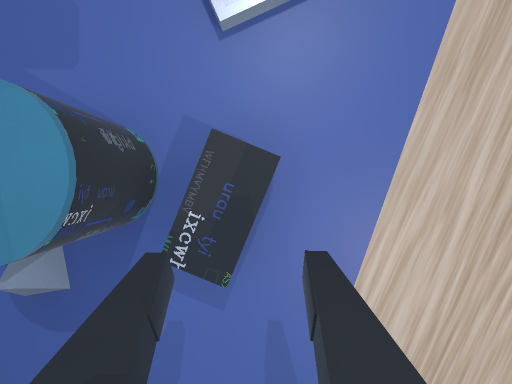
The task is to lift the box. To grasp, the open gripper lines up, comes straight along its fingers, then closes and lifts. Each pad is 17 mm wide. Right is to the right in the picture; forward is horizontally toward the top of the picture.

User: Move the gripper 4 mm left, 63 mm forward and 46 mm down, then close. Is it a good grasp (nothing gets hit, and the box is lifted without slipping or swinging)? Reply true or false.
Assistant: false
